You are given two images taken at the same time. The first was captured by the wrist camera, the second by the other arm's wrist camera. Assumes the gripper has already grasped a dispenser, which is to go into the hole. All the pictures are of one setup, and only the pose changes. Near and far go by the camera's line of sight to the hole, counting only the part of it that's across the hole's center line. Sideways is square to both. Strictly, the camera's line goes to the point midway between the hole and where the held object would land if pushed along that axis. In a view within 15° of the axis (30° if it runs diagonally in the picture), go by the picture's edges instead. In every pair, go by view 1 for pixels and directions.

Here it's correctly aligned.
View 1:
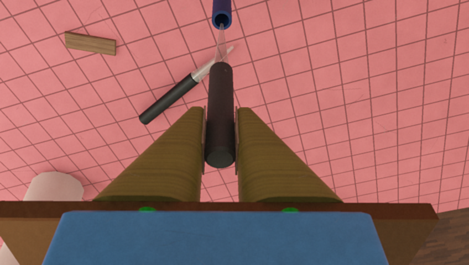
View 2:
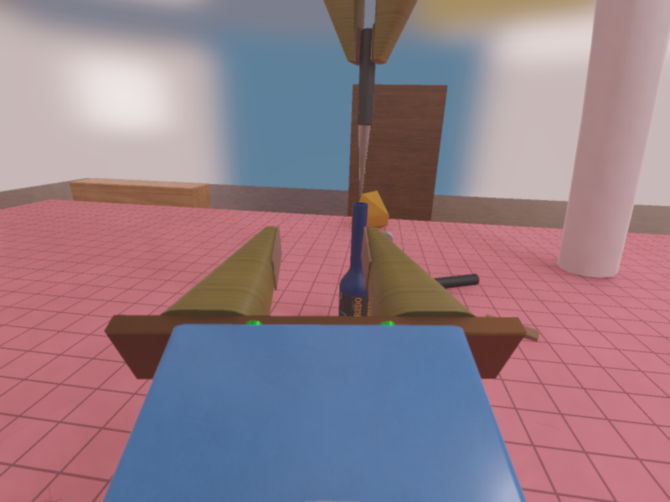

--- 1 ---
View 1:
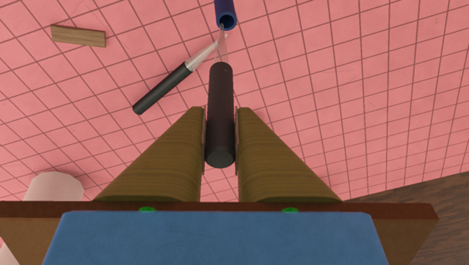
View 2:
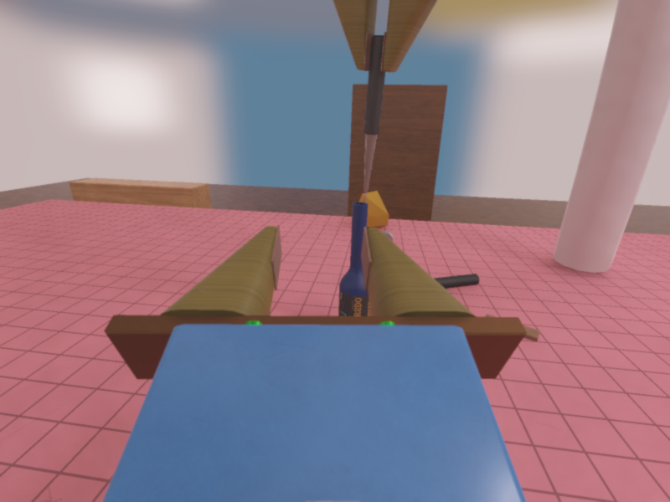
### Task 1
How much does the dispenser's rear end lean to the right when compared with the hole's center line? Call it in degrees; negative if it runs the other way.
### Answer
-3.5
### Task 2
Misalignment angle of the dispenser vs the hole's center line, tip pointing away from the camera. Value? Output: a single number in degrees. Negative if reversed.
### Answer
5.7
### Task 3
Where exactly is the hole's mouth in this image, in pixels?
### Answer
[226, 21]
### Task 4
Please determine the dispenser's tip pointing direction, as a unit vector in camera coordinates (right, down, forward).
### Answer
[-0.02, -0.65, 0.76]

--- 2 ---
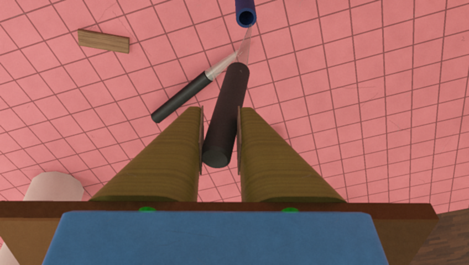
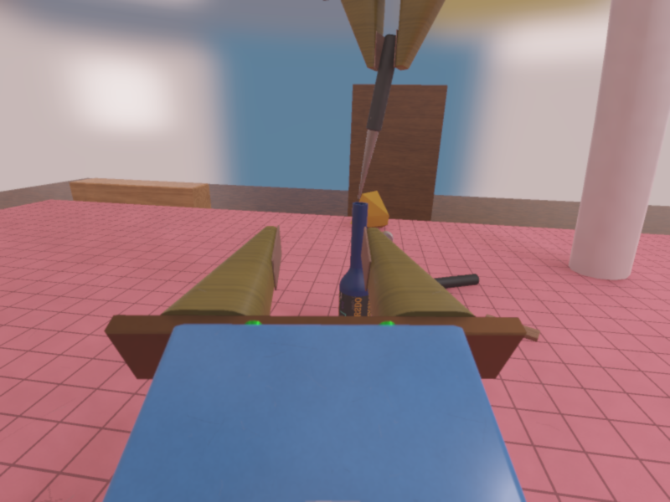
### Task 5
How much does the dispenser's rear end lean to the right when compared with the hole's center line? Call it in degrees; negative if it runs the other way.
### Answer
-9.6
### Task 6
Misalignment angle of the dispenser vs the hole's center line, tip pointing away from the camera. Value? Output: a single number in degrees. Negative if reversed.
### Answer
1.7
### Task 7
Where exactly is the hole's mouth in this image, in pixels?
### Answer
[246, 18]
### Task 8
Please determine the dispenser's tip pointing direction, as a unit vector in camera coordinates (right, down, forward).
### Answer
[0.15, -0.65, 0.75]

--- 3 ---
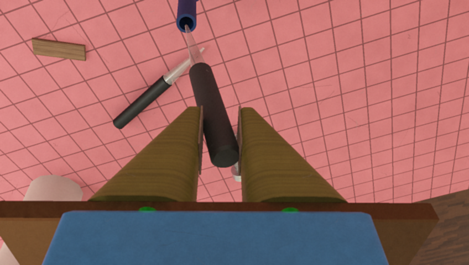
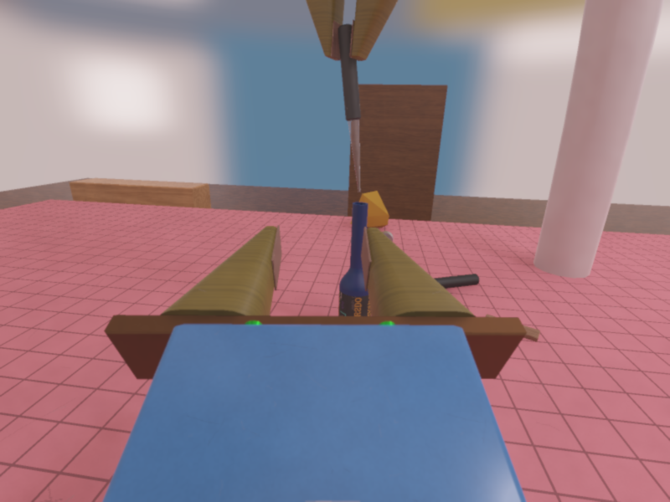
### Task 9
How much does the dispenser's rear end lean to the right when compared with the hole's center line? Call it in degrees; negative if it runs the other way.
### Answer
8.1
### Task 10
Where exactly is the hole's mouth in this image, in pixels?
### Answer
[186, 23]
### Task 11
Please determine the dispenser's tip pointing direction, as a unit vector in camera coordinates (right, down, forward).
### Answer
[-0.22, -0.64, 0.74]

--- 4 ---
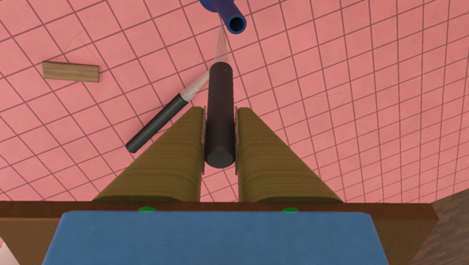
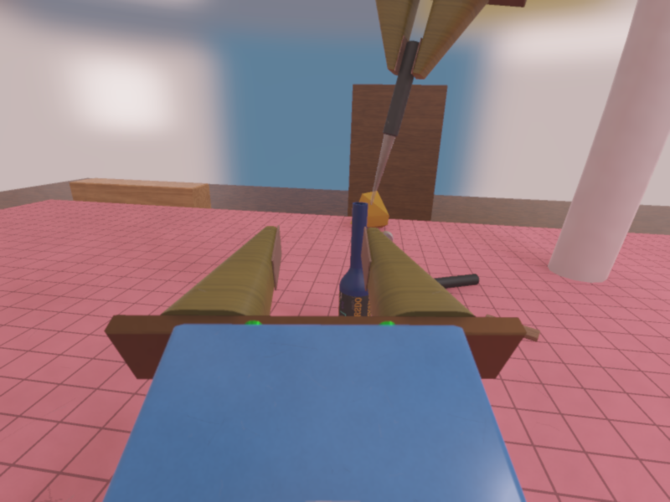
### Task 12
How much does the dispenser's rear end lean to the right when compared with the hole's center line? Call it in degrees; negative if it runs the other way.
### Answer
-11.7
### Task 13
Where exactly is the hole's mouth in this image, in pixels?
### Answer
[236, 24]
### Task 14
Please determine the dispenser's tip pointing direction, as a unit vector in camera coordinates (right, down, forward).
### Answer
[-0.02, -0.65, 0.76]

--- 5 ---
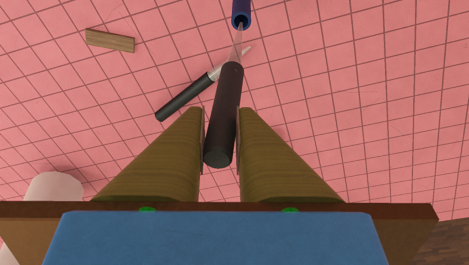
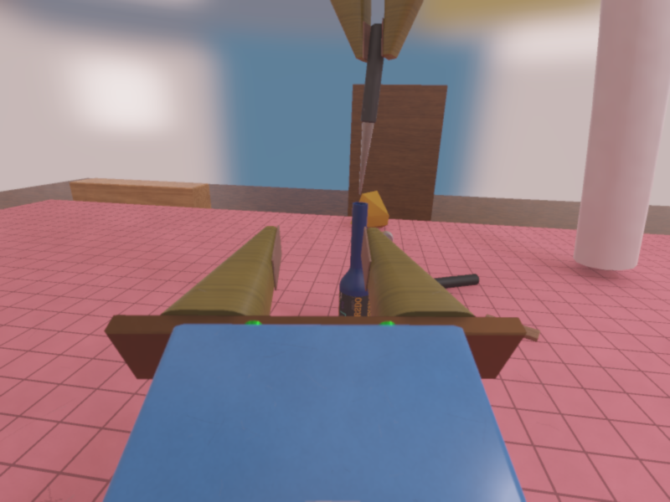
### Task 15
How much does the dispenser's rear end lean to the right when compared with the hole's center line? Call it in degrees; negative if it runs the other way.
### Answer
-3.9
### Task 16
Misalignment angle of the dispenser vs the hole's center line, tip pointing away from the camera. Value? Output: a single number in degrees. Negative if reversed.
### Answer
-0.4
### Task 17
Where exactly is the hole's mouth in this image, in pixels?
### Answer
[241, 21]
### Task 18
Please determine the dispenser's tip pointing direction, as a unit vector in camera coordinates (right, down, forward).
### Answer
[0.09, -0.66, 0.75]
